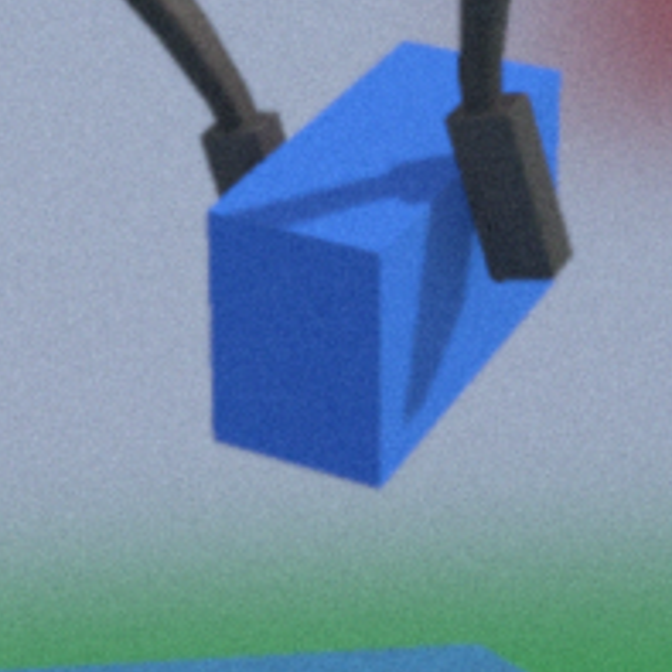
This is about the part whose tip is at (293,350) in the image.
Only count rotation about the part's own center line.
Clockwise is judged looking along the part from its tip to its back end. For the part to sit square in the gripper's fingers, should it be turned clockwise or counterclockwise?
counterclockwise
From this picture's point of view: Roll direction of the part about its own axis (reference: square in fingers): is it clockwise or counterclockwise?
clockwise
